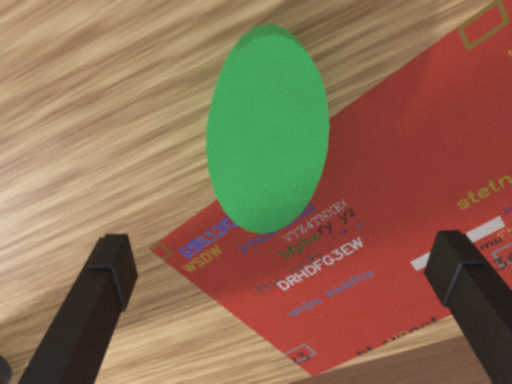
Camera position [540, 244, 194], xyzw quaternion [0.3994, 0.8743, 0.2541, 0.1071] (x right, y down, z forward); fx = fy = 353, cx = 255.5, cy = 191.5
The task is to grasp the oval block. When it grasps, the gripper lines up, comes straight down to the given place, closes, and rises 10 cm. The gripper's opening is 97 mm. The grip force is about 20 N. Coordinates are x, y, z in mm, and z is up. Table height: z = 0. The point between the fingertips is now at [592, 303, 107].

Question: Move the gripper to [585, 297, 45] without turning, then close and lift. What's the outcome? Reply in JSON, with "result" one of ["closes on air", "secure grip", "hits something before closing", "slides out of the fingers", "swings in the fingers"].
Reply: {"result": "closes on air"}

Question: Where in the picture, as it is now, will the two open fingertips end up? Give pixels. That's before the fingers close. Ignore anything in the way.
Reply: [167, 147] and [376, 146]

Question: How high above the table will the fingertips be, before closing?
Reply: 45 mm

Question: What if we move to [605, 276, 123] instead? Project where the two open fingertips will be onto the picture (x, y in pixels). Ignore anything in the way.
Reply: [5, 272] and [359, 268]

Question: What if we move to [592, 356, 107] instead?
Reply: [255, 323] and [508, 319]

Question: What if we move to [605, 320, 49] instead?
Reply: [181, 206] and [376, 204]

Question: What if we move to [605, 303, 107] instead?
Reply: [114, 276] and [398, 273]

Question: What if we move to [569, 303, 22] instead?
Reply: [204, 114] and [395, 113]
